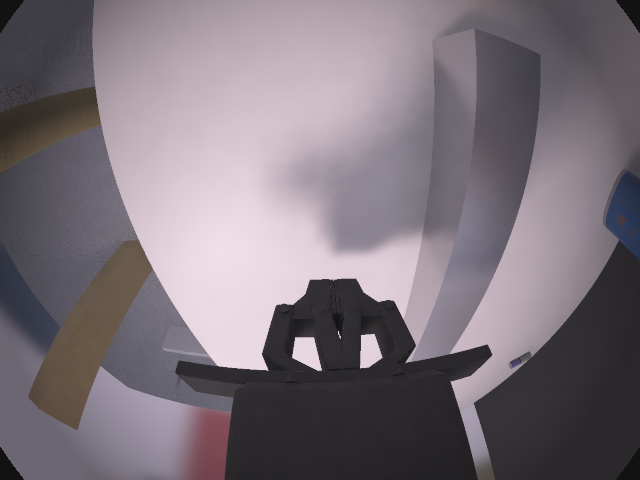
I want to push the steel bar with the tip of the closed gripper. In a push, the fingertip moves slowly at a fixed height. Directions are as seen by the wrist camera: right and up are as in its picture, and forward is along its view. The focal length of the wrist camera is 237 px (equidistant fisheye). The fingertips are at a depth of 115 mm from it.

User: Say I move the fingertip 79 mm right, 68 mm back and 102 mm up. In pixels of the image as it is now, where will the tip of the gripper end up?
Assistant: [527, 50]

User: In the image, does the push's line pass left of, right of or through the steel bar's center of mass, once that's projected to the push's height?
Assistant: Left of it

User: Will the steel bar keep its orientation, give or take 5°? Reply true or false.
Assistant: false
